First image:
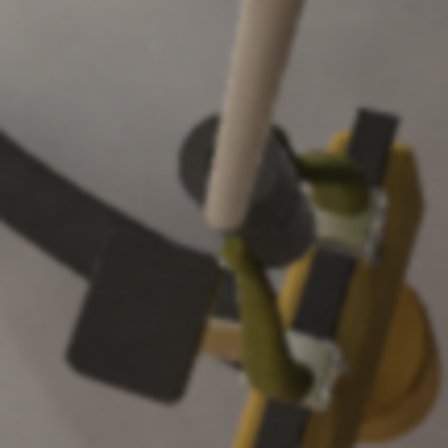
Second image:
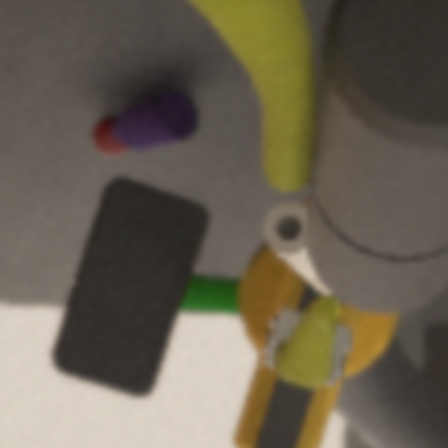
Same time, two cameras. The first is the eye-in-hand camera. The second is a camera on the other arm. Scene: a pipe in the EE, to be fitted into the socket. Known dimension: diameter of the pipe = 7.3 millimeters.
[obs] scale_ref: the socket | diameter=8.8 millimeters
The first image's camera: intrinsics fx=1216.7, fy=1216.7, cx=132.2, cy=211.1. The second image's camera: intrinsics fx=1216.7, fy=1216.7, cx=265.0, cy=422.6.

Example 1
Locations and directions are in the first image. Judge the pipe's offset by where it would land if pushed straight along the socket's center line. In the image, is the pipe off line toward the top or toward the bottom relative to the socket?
Toward the bottom
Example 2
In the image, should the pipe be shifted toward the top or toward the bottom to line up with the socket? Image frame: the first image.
Toward the top
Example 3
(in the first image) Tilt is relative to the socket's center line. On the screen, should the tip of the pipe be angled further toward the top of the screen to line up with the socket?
Yes
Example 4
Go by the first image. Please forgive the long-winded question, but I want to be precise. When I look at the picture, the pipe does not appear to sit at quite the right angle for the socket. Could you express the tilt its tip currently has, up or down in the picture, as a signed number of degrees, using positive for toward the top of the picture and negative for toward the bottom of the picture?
-2°
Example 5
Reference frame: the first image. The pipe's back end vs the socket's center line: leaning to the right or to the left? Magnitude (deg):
16° right
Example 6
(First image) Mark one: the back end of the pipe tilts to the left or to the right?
right
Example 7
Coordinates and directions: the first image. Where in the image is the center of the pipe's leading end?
(225, 211)
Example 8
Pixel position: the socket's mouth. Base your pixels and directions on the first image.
(229, 160)
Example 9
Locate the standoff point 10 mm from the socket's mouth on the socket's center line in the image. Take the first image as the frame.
(218, 143)
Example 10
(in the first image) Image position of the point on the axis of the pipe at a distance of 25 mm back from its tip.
(236, 163)
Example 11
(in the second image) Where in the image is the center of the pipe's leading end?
(289, 228)
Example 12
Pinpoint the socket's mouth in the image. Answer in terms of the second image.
(384, 238)
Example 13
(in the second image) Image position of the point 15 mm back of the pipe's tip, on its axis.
(298, 239)
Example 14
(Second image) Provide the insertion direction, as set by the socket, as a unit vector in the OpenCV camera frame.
[0.00, -0.21, -0.98]
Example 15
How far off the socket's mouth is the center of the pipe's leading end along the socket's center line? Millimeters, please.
10 mm
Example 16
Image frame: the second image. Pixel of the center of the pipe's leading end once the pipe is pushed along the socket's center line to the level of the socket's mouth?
(290, 199)
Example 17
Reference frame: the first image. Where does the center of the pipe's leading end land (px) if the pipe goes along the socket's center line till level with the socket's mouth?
(236, 226)
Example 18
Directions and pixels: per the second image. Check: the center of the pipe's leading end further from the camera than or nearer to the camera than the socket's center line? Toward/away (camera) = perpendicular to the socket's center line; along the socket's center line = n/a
Further
